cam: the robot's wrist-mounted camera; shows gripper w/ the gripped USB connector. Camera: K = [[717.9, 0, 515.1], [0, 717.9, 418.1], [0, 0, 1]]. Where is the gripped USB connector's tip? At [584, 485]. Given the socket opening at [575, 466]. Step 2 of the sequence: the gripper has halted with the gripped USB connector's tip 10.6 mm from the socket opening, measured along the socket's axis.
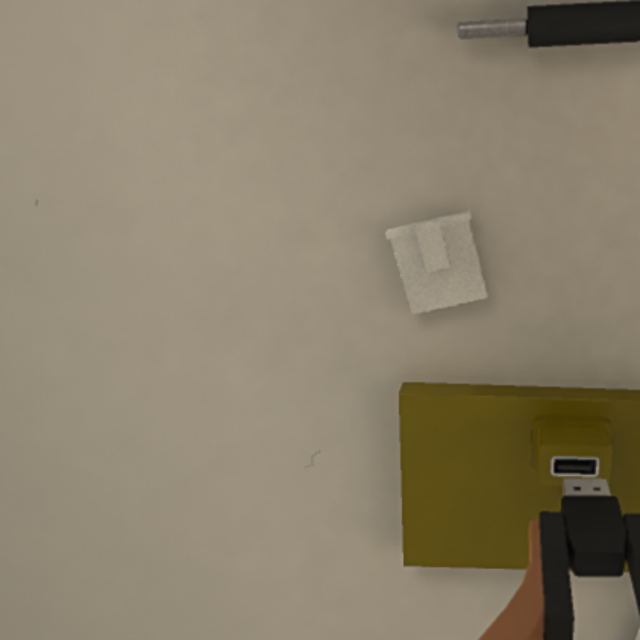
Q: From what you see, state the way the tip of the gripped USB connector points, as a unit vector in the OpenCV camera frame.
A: [-0.01, -0.43, 0.90]
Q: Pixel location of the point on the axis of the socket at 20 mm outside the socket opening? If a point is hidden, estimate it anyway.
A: [581, 501]
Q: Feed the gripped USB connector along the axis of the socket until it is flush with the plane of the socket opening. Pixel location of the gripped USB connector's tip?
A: [581, 467]
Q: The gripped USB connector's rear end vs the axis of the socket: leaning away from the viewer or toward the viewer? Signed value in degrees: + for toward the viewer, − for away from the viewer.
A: -2
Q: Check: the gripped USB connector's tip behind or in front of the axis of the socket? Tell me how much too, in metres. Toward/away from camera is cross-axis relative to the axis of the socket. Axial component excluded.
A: 0.0007 m behind
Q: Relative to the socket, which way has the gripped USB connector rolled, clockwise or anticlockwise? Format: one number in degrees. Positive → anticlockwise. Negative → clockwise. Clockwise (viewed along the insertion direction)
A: 1
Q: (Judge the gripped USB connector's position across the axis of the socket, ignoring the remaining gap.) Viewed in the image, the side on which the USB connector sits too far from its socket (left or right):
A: Right
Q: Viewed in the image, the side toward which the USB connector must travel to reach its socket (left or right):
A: Left
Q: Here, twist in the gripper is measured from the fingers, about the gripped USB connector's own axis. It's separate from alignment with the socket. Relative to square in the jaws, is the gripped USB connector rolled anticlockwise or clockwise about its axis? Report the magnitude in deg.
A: 0 degrees
